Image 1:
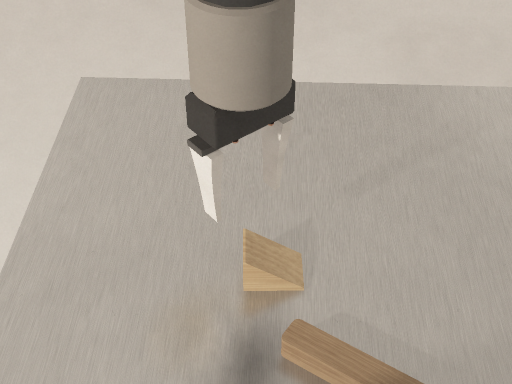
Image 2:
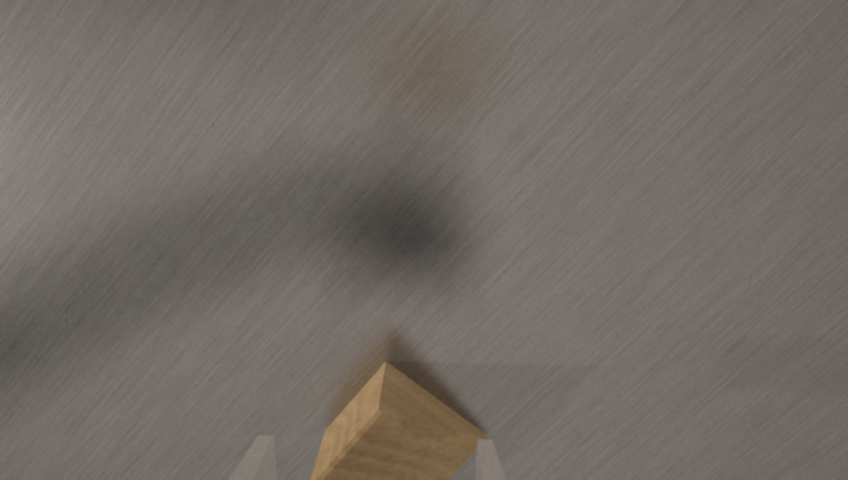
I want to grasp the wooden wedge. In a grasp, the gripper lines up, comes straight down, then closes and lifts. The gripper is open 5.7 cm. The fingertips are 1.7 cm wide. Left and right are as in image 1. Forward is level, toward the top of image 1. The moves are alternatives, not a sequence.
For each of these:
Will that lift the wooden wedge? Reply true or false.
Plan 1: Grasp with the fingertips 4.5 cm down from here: false
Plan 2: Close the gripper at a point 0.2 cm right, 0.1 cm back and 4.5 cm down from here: false
